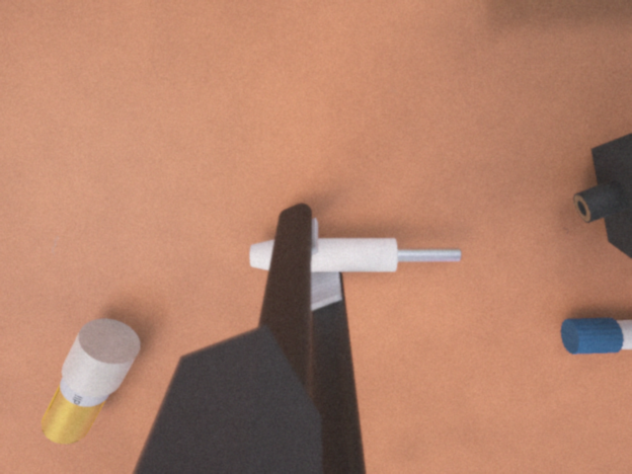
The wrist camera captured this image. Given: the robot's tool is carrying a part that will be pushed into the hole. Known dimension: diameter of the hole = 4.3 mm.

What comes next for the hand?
Swing the part's tail end 19.8 degrees down in the image and 13.2 degrees farther from the camera, pivoting on its tip. Shift the part 2.6 mm closer to the camera. Then slide it straight in.
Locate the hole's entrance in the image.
(582, 208)
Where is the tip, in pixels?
(460, 254)
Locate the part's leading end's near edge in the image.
(462, 254)
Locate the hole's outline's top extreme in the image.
(578, 200)
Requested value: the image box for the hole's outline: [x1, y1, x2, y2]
[577, 200, 586, 216]
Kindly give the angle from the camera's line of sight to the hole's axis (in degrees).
70.3
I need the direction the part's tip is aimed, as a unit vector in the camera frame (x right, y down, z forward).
[1.00, -0.01, 0.00]
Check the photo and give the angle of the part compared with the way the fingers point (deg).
90.2
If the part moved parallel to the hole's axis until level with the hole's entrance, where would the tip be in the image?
(578, 210)
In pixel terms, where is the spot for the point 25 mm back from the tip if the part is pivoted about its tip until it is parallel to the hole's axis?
(374, 286)
